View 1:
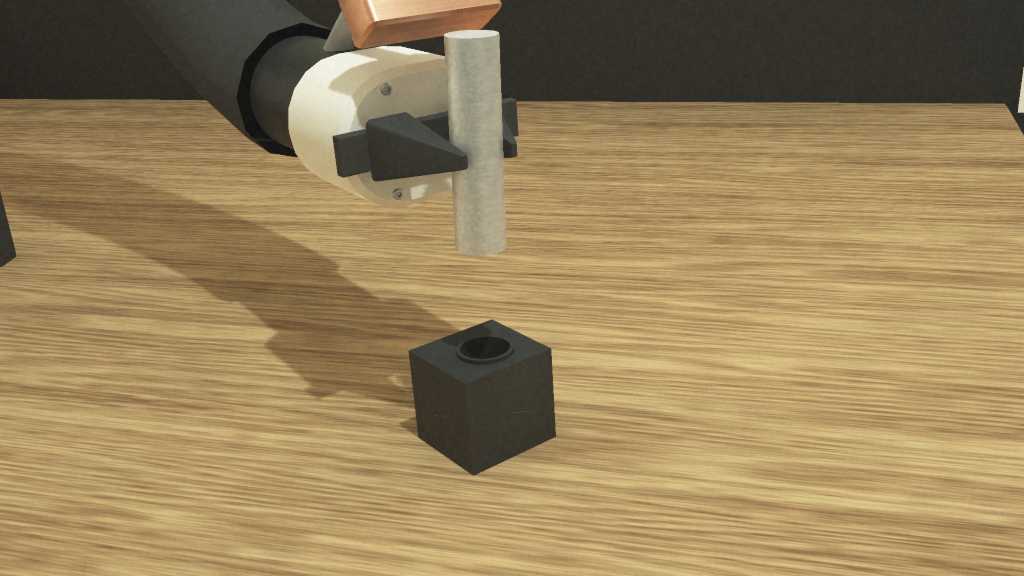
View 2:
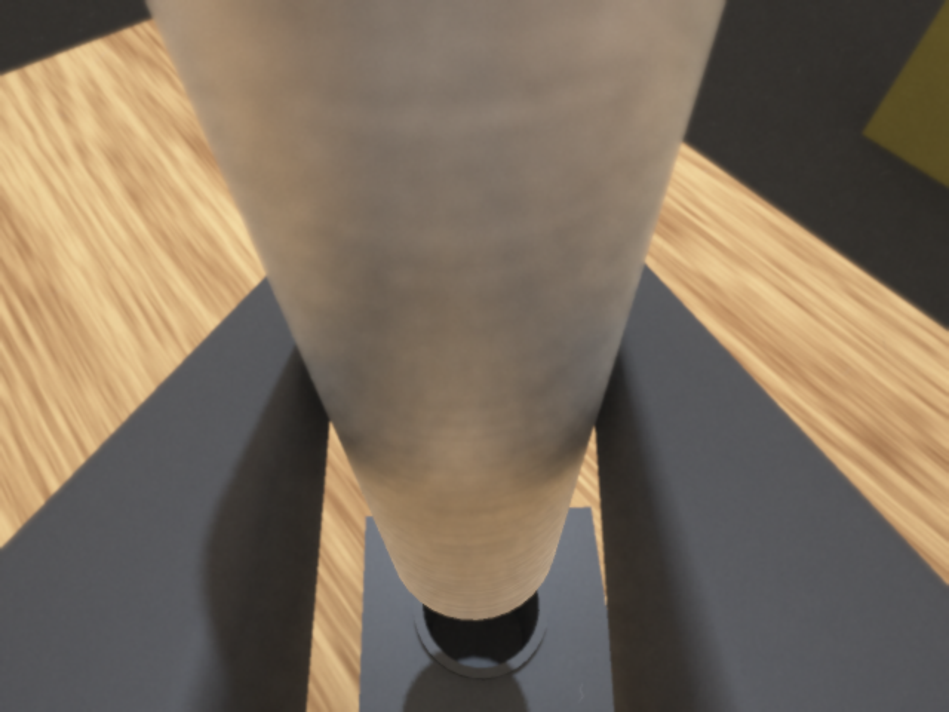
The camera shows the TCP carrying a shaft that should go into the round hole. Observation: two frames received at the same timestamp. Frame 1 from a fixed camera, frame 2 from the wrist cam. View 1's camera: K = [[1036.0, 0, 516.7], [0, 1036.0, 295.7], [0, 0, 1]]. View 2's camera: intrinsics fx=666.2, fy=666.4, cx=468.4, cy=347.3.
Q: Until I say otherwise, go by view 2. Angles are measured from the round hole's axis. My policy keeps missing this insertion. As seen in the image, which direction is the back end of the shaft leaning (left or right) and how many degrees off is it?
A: Left, 1.9 degrees
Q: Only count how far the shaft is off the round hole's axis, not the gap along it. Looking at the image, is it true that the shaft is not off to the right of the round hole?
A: Yes
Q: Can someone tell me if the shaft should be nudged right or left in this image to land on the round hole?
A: It should be nudged right.
